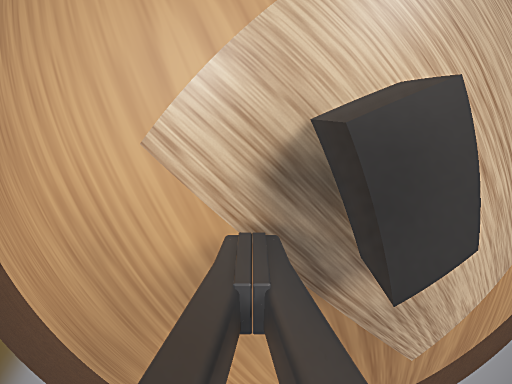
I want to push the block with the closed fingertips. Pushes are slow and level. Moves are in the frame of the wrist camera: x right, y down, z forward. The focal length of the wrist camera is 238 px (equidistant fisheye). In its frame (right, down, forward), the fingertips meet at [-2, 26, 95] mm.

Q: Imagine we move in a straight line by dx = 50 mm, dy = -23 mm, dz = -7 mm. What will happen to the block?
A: It slides along with almost no turn.
